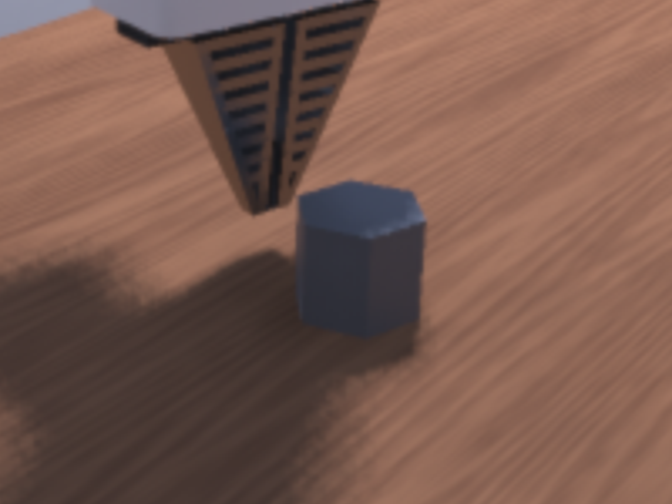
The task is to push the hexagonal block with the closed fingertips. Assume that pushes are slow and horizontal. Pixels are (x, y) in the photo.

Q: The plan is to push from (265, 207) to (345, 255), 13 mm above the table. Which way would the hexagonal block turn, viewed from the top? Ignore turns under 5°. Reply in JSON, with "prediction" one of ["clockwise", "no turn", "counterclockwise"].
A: {"prediction": "no turn"}
